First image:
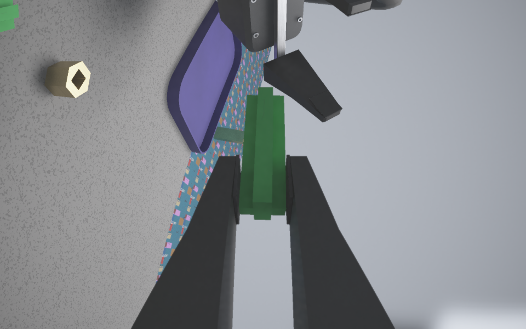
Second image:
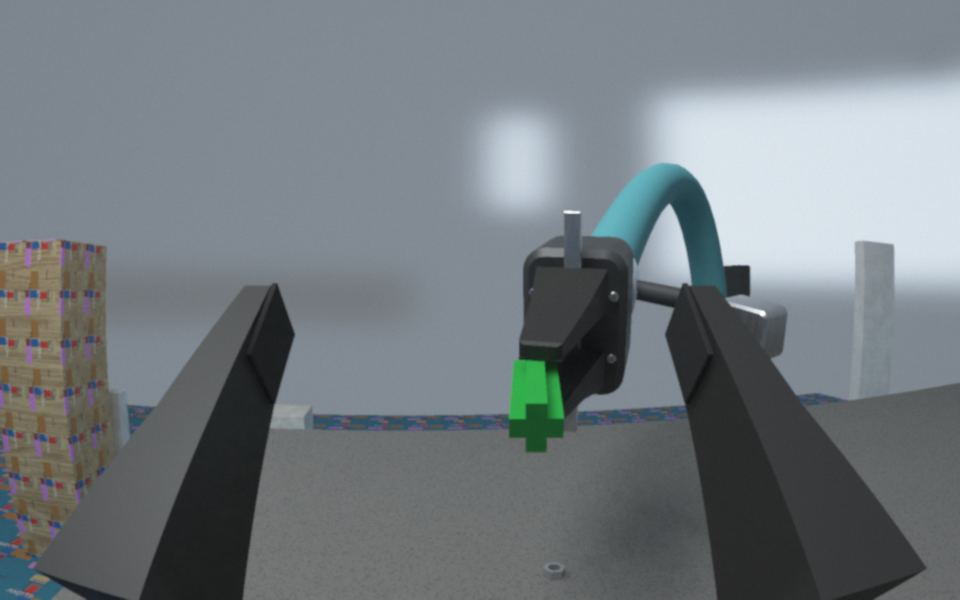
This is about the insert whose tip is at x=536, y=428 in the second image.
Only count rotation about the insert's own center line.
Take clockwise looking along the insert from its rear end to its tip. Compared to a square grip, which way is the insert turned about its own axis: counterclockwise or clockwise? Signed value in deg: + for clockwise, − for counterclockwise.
0
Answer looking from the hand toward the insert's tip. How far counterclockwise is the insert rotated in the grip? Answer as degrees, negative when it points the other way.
0
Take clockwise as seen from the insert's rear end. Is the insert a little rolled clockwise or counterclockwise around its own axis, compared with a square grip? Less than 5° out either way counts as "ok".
ok
